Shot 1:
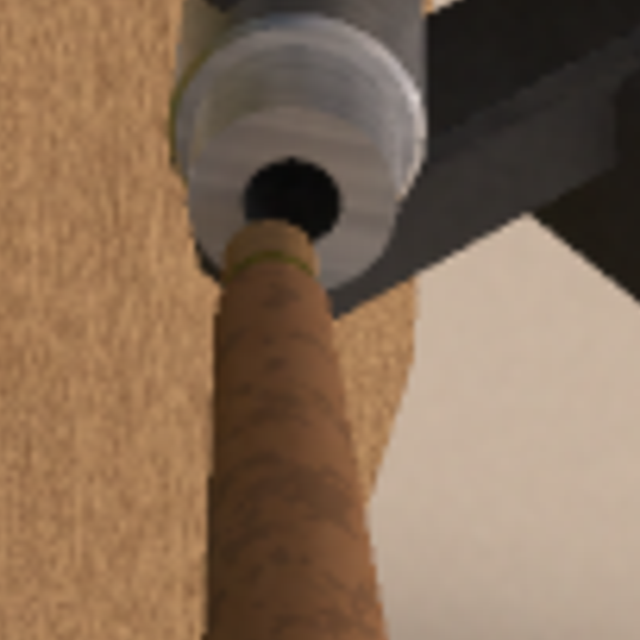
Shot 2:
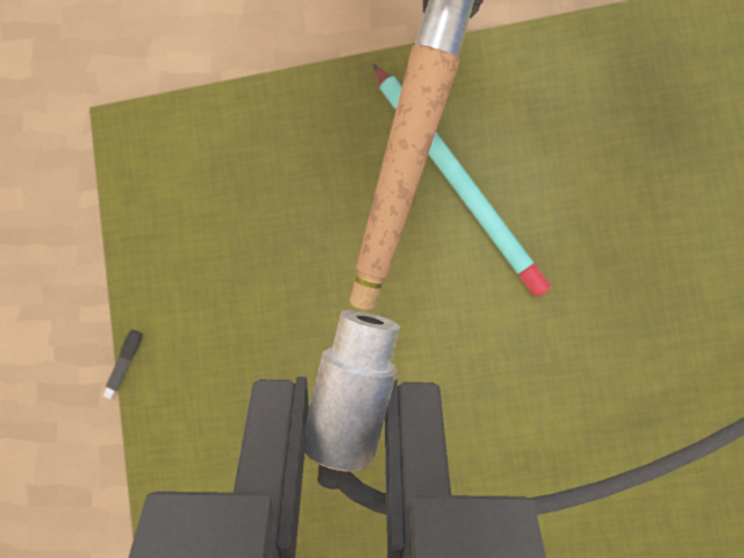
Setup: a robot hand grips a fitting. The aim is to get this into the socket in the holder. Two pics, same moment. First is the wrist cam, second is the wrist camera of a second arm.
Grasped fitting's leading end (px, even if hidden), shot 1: (268, 257)
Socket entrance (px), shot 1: (292, 202)
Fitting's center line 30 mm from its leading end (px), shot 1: (289, 564)
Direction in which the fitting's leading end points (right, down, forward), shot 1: [-0.08, -0.48, 0.87]
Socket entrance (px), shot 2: (370, 320)
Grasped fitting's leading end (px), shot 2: (361, 305)
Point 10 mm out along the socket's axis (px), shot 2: (383, 266)
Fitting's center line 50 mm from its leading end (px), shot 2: (446, 20)
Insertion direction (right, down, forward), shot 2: [-0.24, 0.96, 0.15]
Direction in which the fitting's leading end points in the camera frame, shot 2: [-0.28, 0.94, 0.21]
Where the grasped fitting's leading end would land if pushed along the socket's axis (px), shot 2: (359, 315)
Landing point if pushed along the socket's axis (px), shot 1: (270, 240)
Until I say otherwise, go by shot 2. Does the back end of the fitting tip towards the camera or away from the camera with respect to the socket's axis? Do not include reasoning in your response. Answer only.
Towards
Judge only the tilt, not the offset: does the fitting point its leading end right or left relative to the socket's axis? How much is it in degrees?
Left, 2.6 deg
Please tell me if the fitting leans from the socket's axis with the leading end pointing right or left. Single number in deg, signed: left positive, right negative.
2.6
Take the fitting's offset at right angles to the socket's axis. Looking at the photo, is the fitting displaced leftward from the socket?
Yes
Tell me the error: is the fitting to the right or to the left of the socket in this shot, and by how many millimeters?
To the left, 2.2 millimeters
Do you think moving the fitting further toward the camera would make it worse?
No
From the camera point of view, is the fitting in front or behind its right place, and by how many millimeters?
Behind, 1.3 mm
